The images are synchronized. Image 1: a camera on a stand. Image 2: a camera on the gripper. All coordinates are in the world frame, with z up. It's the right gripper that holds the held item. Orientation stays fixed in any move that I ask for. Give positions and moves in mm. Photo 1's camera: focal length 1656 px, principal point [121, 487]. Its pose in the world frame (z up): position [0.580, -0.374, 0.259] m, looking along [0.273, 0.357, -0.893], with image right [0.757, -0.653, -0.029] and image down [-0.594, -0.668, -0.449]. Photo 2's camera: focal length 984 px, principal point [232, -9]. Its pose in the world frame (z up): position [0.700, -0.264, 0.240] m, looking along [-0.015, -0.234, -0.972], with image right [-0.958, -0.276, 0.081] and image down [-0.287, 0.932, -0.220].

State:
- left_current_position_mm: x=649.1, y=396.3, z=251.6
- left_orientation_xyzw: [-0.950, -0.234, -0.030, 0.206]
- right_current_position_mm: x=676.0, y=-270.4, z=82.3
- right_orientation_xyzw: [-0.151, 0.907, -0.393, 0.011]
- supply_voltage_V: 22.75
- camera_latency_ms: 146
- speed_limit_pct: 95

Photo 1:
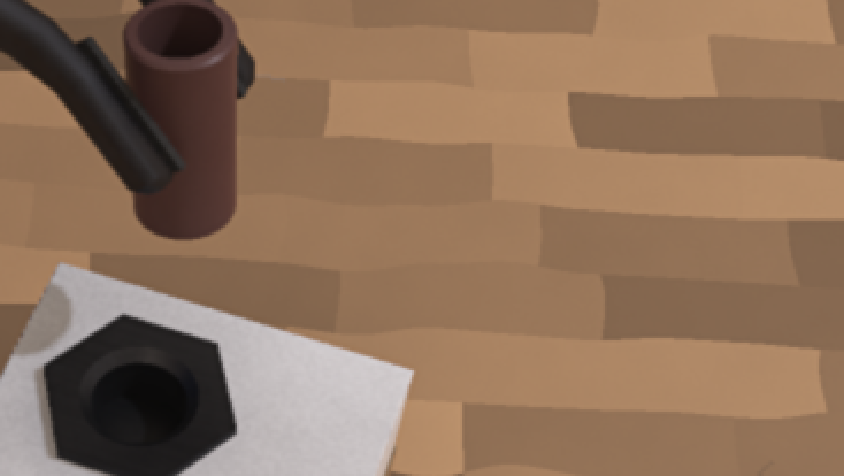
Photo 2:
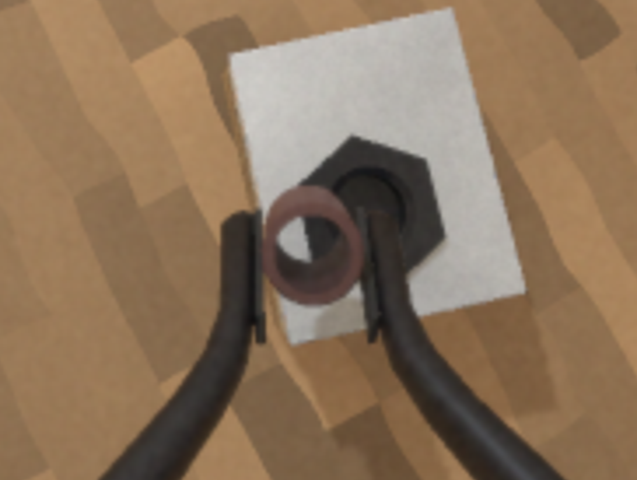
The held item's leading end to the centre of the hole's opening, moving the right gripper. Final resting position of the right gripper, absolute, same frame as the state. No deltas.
x=660.4, y=-277.7, z=55.6
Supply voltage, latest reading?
22.75 V
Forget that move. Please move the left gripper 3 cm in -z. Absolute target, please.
x=649.1, y=396.3, z=221.6
